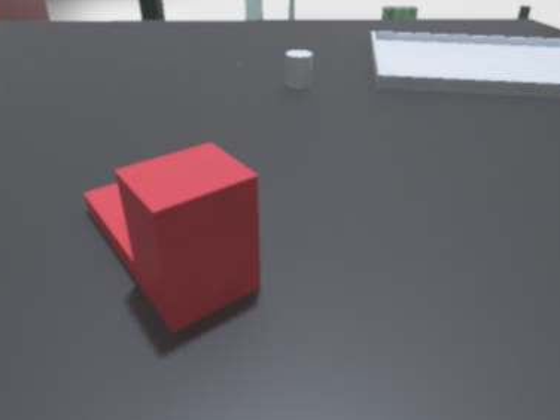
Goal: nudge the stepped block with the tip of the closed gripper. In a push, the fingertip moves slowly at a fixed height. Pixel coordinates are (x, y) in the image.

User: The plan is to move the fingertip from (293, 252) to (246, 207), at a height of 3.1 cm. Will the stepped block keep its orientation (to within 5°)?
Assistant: No
